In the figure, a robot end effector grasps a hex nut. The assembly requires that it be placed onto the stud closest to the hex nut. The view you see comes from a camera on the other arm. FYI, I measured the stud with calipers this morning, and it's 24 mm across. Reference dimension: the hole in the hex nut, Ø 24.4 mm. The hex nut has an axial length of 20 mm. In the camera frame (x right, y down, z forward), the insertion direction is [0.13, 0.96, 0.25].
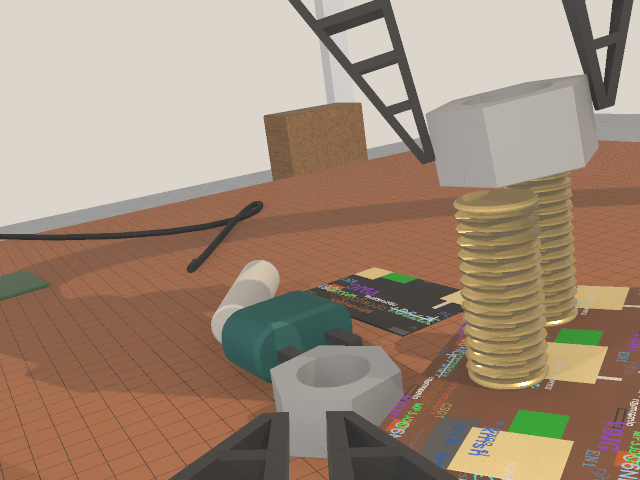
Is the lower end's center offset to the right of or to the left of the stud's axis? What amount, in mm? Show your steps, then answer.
Lower end at (519, 167), stud at (495, 197)
Gap along the axis ≈ 7.7 mm
Pushed straight on, it lands at (521, 194)
Its miss has a component of 26.0 px to the right
Scale that way ≈ 3.72 px/mm
Offset = 26.0 / 3.72 = 7.0 mm
Answer: right, 7.0 mm

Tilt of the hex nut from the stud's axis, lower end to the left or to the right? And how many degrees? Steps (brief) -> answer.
Lower end at (519, 167)
20 mm back along its center line: (506, 95)
If it were straight, that would be at (514, 93)
The difference has a component of 8.3 px to the left
At about 3.88 px/mm, that's 8.3 / 3.88 = 2.1 mm
Its back end leans asin(2.1 / 20) = 6° that way, so its lower end points to the right
Answer: right, 6°
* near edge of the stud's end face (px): (495, 206)
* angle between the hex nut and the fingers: 8°
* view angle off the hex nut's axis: 79°
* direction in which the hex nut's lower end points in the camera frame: [0.24, 0.94, 0.24]
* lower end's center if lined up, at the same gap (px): (493, 170)
